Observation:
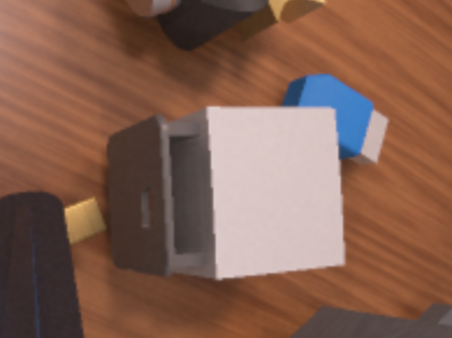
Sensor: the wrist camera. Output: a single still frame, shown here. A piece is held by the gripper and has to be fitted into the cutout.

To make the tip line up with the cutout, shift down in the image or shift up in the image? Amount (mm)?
up, 0.7 mm

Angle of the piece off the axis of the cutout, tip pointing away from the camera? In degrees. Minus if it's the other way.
12

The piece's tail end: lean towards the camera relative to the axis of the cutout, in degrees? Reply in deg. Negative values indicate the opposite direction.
12

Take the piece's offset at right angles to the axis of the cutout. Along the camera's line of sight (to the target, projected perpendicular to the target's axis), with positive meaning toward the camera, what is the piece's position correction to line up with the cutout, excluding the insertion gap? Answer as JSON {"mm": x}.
{"mm": 11.9}

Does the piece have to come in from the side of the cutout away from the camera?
Yes

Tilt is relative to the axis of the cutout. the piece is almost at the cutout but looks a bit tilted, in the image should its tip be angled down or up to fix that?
its tip should be angled down.

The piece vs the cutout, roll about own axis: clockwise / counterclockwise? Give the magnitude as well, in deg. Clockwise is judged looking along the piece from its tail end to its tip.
Can't tell exactly from this view: probably between 10° clockwise and 20° counterclockwise. I'd look again from closer, or from another side.

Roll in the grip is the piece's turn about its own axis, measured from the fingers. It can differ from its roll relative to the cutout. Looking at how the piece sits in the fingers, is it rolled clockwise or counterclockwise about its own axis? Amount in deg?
Can't tell exactly from this view: probably between 9° counterclockwise and 39° counterclockwise. A closer look or another angle would help.

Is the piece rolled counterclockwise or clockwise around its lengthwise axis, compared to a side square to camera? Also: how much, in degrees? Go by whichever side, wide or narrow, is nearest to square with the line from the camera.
Unclear from this view: somewhere between 8° clockwise and 22° counterclockwise. I'd look again from closer, or from another side.

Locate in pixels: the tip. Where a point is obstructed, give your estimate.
(95, 214)

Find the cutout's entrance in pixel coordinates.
(146, 209)

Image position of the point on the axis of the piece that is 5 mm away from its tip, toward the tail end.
(79, 221)

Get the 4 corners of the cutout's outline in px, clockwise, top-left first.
(140, 190), (150, 188), (152, 228), (142, 228)

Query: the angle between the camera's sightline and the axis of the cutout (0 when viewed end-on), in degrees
69°

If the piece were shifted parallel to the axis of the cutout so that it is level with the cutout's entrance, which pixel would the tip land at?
(130, 212)
